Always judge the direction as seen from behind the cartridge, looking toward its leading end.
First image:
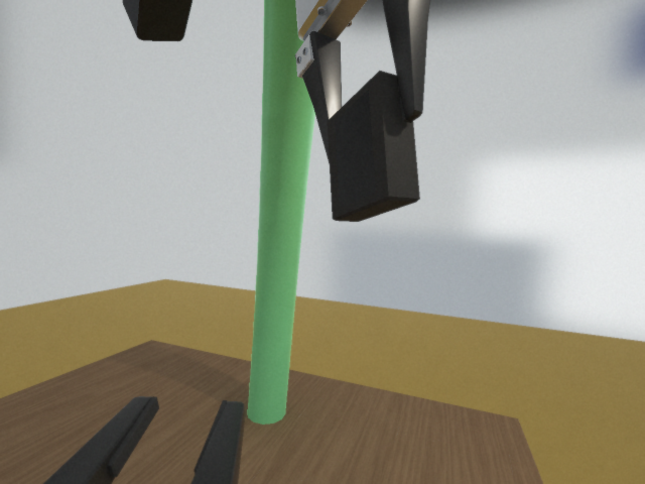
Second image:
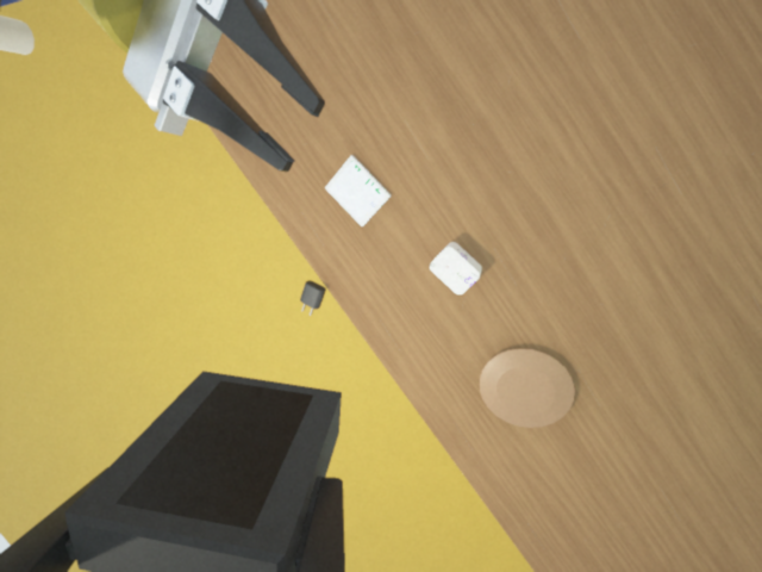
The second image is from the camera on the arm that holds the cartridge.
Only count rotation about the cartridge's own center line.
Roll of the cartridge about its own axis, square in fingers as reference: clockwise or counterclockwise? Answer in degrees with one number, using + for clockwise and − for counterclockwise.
+5
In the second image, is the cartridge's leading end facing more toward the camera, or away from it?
away
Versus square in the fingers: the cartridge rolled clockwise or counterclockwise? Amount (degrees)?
5° clockwise
